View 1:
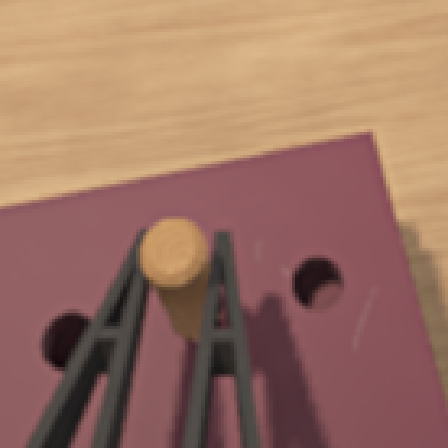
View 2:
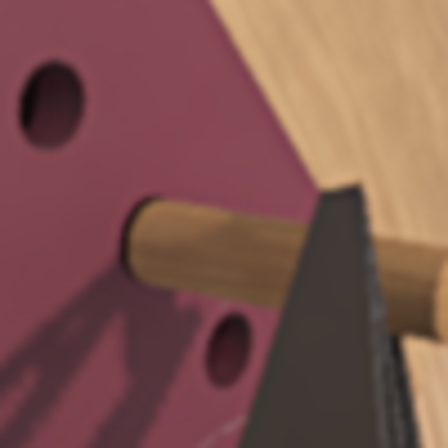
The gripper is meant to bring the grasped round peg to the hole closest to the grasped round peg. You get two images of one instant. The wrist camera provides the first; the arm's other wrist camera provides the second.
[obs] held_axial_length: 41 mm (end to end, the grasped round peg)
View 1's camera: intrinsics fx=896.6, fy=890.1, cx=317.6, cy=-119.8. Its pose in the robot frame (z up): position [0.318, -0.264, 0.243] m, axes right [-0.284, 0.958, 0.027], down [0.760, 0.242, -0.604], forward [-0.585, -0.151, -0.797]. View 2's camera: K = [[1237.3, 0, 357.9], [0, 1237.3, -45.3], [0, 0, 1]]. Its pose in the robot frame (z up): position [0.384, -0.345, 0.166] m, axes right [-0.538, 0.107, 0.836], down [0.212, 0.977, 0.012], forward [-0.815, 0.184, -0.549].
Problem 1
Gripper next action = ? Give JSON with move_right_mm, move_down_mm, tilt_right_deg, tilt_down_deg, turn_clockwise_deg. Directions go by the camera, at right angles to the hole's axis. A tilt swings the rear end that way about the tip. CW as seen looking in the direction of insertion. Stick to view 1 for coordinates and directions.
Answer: {"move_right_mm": 0.0, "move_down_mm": -0.2, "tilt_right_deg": 0, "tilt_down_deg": 0, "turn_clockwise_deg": 0}
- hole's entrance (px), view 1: [196, 311]
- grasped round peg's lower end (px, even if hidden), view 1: [196, 312]
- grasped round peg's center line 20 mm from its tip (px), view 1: [185, 285]
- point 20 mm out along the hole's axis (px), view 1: [185, 284]
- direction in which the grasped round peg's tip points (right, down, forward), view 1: [-0.03, 0.60, 0.80]
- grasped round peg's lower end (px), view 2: [148, 239]
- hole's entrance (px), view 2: [148, 238]
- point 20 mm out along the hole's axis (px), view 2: [290, 264]
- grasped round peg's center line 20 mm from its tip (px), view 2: [290, 266]
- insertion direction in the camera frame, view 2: [-0.84, -0.01, 0.55]
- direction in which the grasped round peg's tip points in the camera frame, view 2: [-0.84, -0.01, 0.55]
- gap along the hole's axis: 0.2 mm
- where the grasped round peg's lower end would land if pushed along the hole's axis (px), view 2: [147, 239]
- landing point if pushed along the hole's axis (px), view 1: [196, 312]
